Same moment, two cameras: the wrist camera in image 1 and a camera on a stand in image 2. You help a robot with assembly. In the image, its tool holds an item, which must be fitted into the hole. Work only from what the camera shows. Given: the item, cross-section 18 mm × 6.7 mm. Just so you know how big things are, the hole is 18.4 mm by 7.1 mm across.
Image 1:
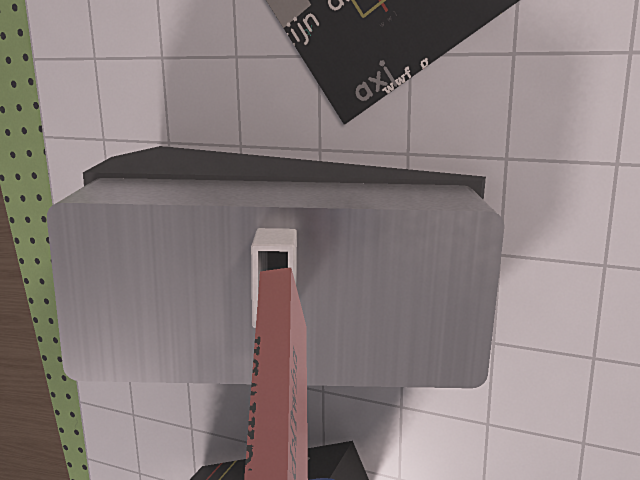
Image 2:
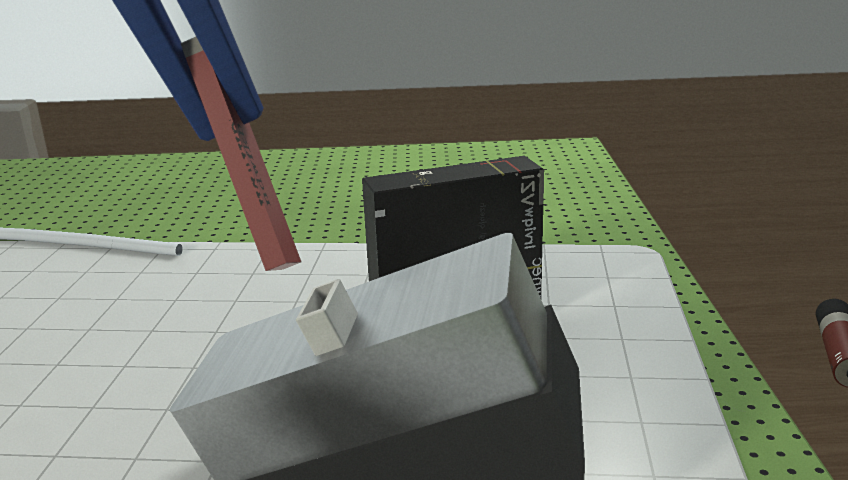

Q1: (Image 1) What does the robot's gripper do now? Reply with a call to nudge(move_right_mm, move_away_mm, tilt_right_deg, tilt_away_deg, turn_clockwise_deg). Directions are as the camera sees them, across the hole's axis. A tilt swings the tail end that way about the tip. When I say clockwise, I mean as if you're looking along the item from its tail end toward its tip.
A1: nudge(-2.9, 3.5, -5, -21, 11)

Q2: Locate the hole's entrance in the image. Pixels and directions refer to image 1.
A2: [272, 287]

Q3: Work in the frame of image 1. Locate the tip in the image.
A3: [284, 299]

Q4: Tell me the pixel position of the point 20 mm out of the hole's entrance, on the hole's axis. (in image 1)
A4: [266, 322]

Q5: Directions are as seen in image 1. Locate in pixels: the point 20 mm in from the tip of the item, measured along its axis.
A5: [281, 372]

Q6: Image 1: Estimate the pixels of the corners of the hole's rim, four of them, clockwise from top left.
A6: [257, 250], [287, 251], [287, 323], [258, 322]

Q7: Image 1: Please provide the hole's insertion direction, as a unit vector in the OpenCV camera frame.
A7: [0.00, -0.30, 0.96]

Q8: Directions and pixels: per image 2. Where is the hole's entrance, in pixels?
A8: [318, 298]

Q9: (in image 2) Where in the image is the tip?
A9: [284, 266]

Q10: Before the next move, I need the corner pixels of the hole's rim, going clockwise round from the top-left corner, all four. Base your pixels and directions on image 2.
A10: [315, 288], [334, 281], [320, 308], [300, 316]

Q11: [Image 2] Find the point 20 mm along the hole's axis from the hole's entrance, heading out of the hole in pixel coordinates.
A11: [288, 243]

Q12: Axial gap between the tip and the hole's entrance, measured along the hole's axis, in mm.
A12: 14 mm

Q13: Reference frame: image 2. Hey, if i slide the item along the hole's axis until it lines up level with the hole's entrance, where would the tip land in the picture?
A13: [306, 306]

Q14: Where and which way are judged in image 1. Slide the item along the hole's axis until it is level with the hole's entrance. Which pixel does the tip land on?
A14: [287, 276]
